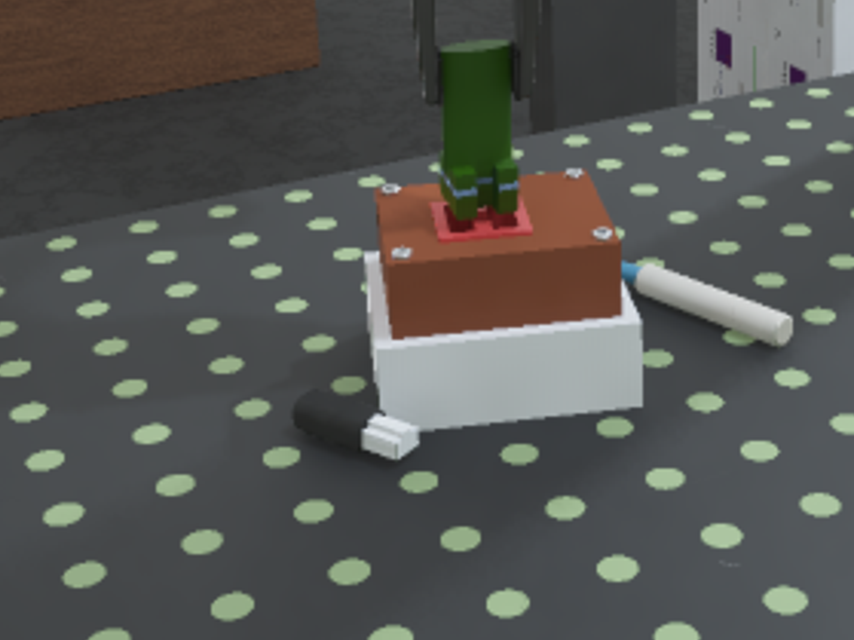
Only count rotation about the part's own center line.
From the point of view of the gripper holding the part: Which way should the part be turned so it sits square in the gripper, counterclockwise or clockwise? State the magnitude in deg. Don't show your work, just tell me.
clockwise, 9°

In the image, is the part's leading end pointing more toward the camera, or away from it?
away

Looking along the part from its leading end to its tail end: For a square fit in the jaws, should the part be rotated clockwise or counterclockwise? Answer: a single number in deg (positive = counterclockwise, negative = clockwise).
9
